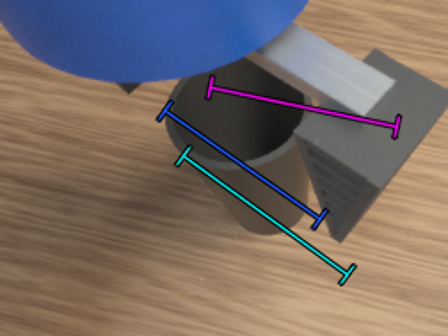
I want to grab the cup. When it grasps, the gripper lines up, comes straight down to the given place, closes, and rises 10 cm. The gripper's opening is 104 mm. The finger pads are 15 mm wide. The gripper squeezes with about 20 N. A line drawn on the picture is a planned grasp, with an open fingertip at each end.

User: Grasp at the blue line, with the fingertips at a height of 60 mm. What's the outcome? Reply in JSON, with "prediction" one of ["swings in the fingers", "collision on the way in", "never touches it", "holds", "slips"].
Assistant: {"prediction": "holds"}
